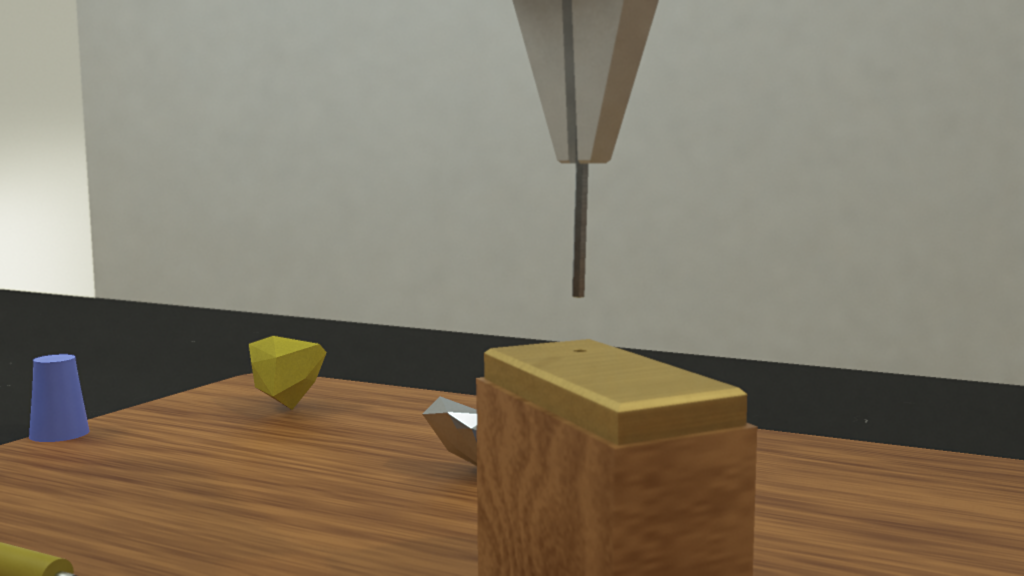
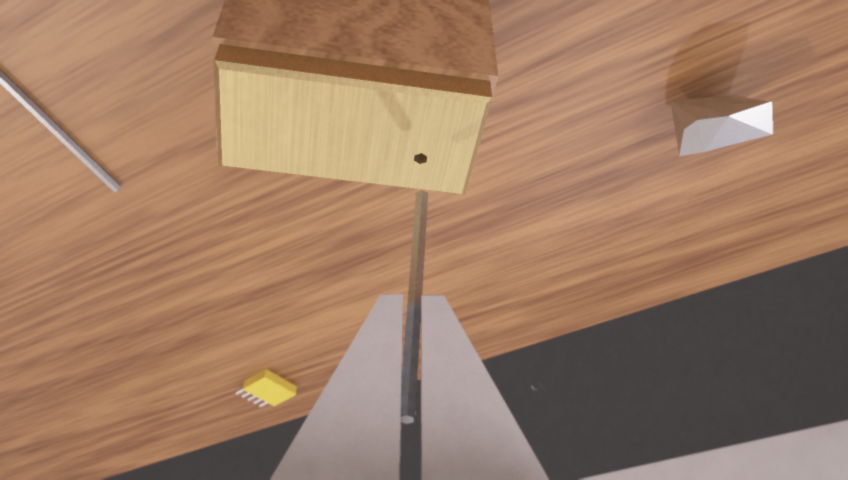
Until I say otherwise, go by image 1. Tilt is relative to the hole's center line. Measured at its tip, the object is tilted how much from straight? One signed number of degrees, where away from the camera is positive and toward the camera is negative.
+2°
